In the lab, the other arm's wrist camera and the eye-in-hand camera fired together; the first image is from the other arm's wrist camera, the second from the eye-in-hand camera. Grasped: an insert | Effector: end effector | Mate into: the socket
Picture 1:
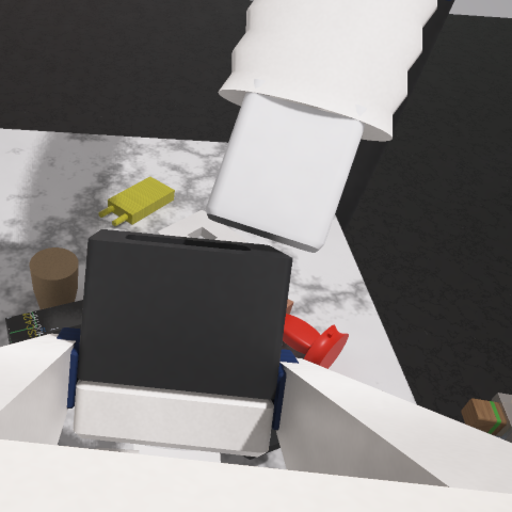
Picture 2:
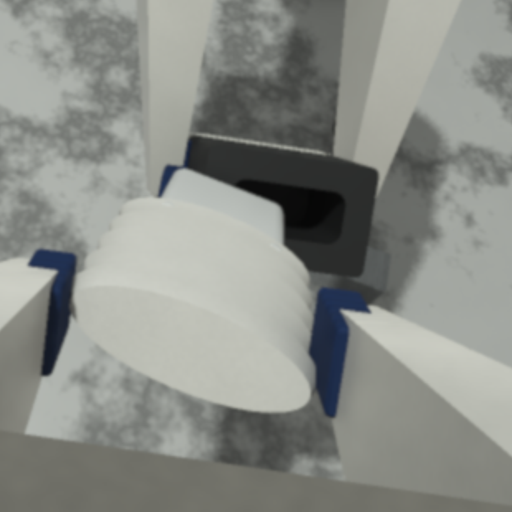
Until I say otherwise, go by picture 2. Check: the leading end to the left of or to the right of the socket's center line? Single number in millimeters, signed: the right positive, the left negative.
-15.6
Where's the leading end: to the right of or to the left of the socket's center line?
Left
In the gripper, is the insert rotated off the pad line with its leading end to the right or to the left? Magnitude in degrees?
Right, 6.0°
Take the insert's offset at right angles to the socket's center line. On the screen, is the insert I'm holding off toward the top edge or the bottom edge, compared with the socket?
top
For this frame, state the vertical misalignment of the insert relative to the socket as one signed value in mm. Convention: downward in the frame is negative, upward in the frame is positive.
+1.7 mm
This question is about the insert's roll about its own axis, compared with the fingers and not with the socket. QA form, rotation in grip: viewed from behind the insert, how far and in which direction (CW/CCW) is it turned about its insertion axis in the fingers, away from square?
12.8° CW
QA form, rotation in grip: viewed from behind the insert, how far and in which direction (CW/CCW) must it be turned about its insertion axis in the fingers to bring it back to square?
12.8° CCW
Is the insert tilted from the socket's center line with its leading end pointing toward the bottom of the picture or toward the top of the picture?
Up
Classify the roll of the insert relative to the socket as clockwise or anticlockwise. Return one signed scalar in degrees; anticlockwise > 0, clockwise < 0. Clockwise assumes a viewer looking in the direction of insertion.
-11.0
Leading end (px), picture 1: x=261, y=233
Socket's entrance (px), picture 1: x=187, y=242
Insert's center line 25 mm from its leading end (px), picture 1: x=298, y=124
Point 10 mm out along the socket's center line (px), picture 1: x=192, y=195
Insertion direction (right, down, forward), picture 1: [-0.09, 0.99, 0.12]
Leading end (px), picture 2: x=222, y=207
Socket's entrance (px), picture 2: x=287, y=211
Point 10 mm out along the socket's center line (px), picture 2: x=300, y=219
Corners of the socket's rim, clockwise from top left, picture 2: x=234, y=176, x=347, y=193, x=339, y=246, x=225, y=230
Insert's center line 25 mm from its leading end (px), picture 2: x=213, y=243
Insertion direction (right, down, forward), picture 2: [-0.09, -0.04, 0.99]
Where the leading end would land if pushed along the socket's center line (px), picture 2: x=219, y=205
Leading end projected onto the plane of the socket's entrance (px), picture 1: x=259, y=248
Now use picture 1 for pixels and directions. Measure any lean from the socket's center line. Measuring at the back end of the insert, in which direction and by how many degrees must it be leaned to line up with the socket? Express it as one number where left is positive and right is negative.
+12.7°
